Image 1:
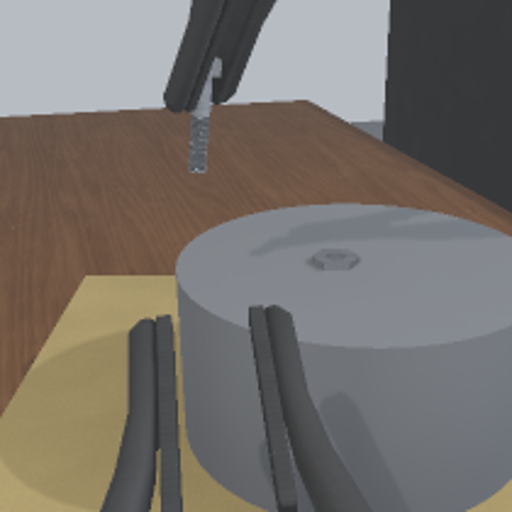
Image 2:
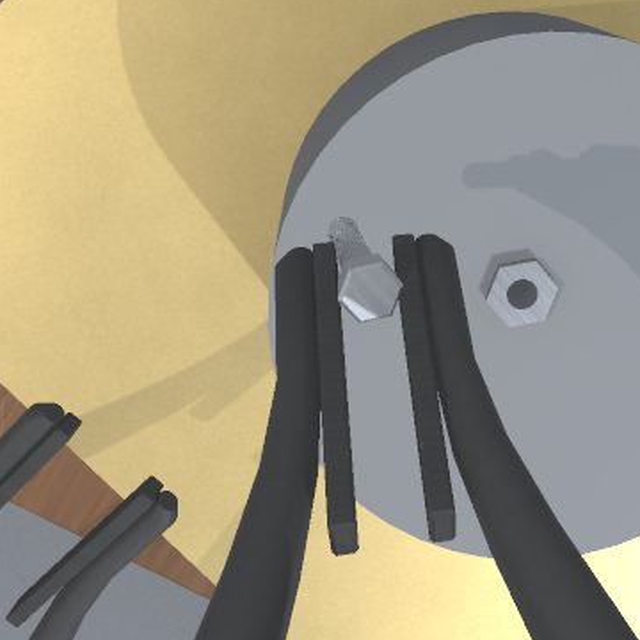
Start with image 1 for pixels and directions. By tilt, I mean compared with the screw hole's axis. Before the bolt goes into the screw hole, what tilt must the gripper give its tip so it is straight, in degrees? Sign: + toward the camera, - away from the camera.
-4.1°

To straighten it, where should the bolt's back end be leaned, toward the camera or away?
It should be leaned toward the camera.

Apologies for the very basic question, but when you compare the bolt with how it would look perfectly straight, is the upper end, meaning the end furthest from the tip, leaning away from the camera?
Yes

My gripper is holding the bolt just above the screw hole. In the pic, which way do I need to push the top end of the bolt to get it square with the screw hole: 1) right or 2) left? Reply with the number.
2

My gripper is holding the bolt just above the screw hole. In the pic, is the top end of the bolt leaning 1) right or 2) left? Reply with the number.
1

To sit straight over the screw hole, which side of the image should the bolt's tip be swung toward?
Right

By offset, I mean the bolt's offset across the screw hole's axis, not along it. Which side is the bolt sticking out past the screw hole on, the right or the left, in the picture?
left

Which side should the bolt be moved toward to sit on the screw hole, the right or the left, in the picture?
right

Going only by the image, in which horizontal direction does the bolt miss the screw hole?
Leftward

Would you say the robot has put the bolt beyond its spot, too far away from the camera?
No

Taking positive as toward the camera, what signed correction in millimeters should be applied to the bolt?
-9.7 mm
